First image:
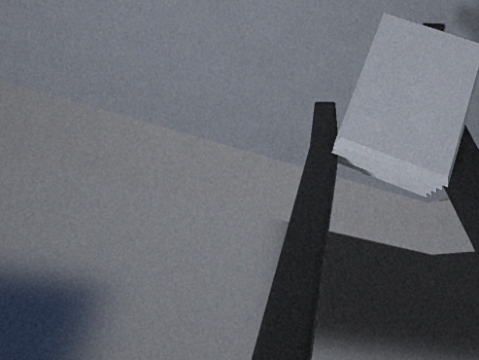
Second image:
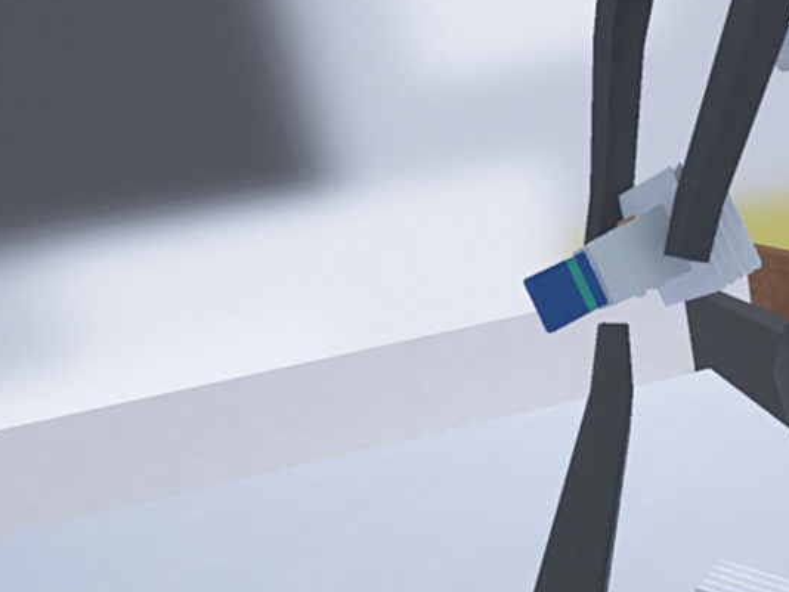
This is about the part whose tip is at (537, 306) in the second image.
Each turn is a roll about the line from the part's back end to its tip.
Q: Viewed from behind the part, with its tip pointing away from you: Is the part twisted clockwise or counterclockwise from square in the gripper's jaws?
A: Clockwise
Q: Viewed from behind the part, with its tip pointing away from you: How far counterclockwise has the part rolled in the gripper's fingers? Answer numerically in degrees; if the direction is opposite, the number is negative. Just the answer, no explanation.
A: -21
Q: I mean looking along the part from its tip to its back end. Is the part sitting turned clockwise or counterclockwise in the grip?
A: Counterclockwise
